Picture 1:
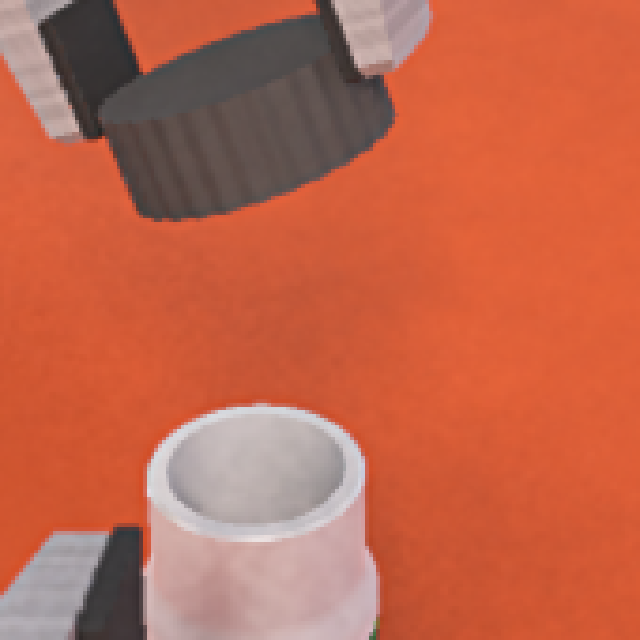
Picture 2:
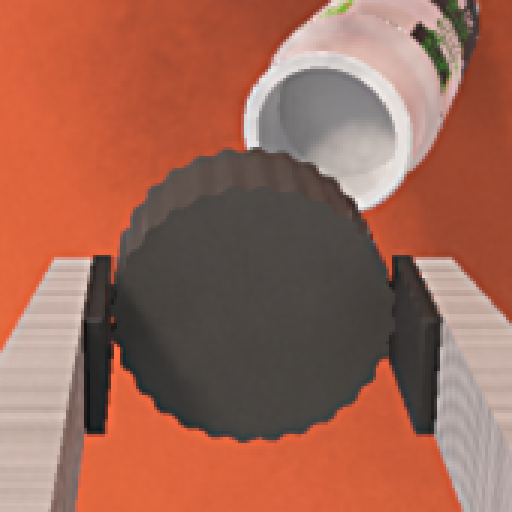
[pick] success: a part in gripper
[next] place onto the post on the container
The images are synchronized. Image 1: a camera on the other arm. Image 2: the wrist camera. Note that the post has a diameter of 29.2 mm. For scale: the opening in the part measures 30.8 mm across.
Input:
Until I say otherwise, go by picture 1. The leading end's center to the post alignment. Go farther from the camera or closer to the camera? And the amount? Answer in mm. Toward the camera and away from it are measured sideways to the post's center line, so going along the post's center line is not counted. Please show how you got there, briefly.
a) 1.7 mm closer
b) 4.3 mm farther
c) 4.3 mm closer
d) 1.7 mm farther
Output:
Picture 1: leading end at (265, 158), post at (256, 466)
Picture 2: leading end at (245, 268), post at (324, 135)
Let g be the gap along the axis, d the offset away from picture 1's camera, and s the offset to the right in picture 1
s ≈ 2.2 mm
In picture 1 it looks 37.6 mm out along the axis: 0.79 g + 0.61 d = 37.6
In picture 2 it looks 2.4 mm across the axis (right is positive): 0.83 d - 0.55 s = 2.4
Solving: g = 44.2 mm, d = 4.3 mm
So: c
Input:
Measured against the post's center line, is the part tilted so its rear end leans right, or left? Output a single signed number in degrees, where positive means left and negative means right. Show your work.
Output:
Leading end at (265, 158)
10 mm back along its center line: (237, 85)
If it were straight, that would be at (264, 85)
The difference has a component of 26.3 px left
At about 8.21 px/mm, that's 26.3 / 8.21 = 3.2 mm
Its rear end leans asin(3.2 / 10) = 19° that way, so its leading end points right
So: 19
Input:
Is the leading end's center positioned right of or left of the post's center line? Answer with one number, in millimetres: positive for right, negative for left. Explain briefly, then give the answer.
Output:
Leading end at (265, 158), post at (256, 466)
Gap along the axis ≈ 44.1 mm
Pushed straight on, it lands at (272, 446)
Its miss has a component of 16.5 px right
Scale that way ≈ 7.42 px/mm
Offset = 16.5 / 7.42 = 2.2 mm
So: 2.2
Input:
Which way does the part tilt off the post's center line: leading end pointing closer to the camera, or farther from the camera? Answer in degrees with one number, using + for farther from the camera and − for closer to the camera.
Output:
-10
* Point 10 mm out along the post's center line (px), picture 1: (254, 405)
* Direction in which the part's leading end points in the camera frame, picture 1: [0.32, 0.90, 0.29]
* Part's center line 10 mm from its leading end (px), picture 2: (251, 306)
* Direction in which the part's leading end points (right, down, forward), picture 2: [0.00, -0.22, 0.98]
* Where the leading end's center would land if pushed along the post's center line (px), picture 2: (322, 162)
